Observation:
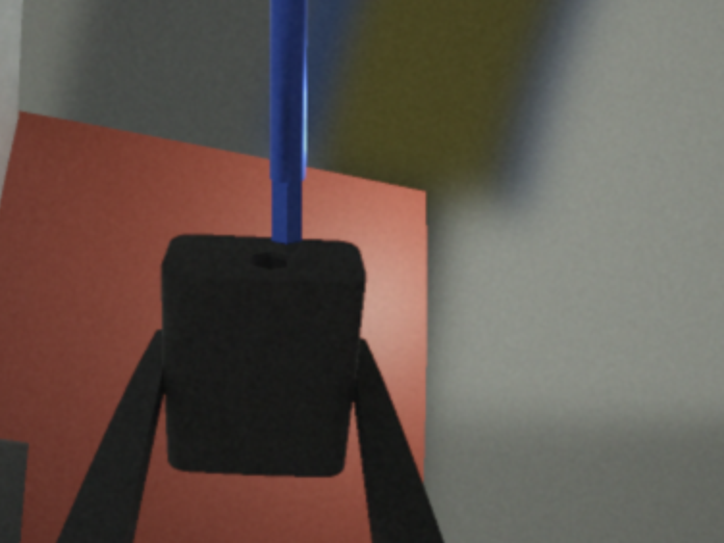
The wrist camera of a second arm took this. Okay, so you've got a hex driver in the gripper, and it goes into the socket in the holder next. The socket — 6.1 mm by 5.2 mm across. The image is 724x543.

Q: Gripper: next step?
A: Swing the hex driver's rear end 3° right, pivoting on its tip. Move the hex driver 2 mm left and 3 mm to the far side. Then push it straight in.
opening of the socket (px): (271, 260)
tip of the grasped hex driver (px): (286, 239)
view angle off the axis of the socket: 66°
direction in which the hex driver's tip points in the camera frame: [-0.01, 0.95, 0.32]
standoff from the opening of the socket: 5 mm
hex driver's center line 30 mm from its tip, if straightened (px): (297, 47)
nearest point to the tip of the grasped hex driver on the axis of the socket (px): (272, 230)
